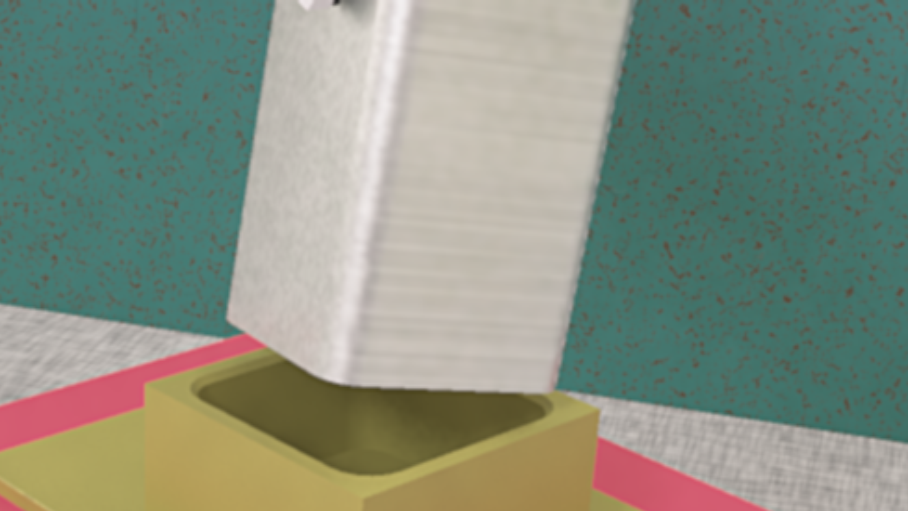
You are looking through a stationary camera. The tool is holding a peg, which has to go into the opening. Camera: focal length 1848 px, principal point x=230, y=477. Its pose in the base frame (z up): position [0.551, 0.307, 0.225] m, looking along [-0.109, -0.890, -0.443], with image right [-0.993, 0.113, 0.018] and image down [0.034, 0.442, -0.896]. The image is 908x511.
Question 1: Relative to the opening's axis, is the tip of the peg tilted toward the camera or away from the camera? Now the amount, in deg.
10° toward

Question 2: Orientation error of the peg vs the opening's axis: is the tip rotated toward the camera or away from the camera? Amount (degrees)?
10° toward

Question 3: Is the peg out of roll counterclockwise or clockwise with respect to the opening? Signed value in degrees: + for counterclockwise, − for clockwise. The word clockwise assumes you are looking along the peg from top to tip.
-16

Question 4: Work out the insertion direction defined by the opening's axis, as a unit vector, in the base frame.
[0.00, 0.00, -1.00]

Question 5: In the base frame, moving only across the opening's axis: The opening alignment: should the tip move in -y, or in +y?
+y

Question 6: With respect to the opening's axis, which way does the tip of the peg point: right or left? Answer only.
Left

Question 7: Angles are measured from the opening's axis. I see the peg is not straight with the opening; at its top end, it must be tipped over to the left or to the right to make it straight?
It must be tipped to the left.

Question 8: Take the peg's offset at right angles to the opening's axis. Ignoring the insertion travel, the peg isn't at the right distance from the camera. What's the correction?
Bring it closer to the camera.

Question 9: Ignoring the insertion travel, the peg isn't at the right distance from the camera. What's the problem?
It's too far from the camera.

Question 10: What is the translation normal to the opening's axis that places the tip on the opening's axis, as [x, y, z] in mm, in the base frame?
[2.3, 2.0, 0.0]

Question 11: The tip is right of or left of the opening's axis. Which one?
Right

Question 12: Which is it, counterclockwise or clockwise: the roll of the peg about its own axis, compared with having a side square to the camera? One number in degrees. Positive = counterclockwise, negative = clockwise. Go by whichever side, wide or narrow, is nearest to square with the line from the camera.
31

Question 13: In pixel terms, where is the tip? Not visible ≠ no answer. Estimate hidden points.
x=386, y=352

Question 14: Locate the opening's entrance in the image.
x=370, y=396

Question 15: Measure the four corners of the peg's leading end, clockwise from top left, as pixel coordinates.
x=215, y=313, x=434, y=325, x=568, y=394, x=330, y=384

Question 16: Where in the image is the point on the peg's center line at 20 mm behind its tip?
x=412, y=210

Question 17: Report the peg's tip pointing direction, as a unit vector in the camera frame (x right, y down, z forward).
[-0.15, 0.95, 0.29]

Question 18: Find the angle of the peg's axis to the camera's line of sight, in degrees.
78

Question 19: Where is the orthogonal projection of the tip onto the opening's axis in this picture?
x=372, y=358

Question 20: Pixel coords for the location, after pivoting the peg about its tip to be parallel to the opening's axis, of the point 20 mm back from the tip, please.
x=395, y=214

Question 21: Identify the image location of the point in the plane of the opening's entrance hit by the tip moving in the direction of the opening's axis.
x=384, y=390
